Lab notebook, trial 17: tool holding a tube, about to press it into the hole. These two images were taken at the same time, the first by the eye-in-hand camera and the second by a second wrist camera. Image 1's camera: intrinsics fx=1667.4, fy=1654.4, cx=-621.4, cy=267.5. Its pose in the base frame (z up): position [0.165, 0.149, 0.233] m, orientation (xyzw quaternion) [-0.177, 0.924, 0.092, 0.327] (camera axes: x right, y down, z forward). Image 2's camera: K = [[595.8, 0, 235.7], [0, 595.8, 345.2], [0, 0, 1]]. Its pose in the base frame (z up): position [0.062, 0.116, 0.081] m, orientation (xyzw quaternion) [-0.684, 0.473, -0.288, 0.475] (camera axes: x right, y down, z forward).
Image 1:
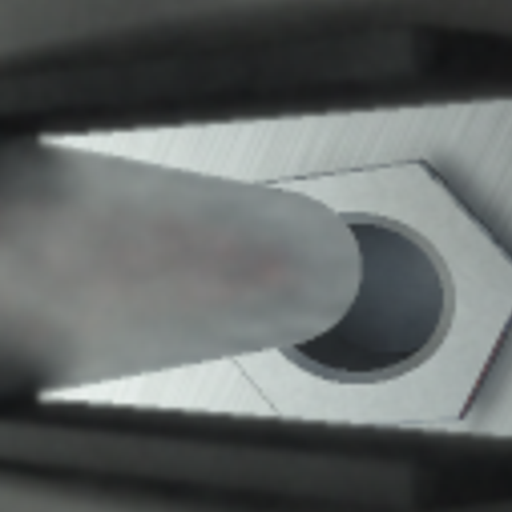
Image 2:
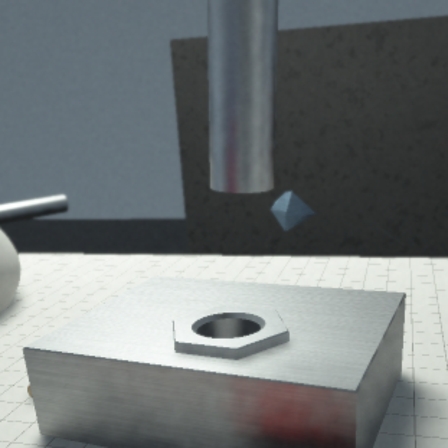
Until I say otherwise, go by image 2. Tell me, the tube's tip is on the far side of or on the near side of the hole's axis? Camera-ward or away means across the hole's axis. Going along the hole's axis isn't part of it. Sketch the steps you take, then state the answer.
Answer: Tip at (242, 187), hole at (228, 324)
Gap along the axis ≈ 33.4 mm
Pushed straight in, it lands at (248, 322)
Its miss has a component of 1.6 px to the far side
Scale that way ≈ 1.38 px/mm
Offset = 1.6 / 1.38 = 1.2 mm
Final answer: far side

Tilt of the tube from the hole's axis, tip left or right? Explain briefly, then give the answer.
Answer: Tip at (242, 187)
30 mm back along its center line: (242, 42)
If it were straight, that would be at (234, 43)
The difference has a component of 7.6 px right
At about 4.7 px/mm, that's 7.6 / 4.7 = 1.6 mm
Its back end leans asin(1.6 / 30) = 3° that way, so its tip points left
Final answer: left
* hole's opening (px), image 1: (352, 298)
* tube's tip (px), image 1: (269, 268)
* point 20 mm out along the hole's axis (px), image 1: (315, 312)
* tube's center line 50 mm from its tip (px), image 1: (130, 268)
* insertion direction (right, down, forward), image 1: [0.64, -0.05, 0.77]
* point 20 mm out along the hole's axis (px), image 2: (223, 246)
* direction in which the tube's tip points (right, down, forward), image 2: [0.00, 0.91, 0.41]
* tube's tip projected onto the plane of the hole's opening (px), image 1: (339, 251)

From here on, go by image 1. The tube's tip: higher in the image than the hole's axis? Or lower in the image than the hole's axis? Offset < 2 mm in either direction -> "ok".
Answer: higher

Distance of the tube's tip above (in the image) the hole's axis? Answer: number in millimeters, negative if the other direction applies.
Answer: 5.1
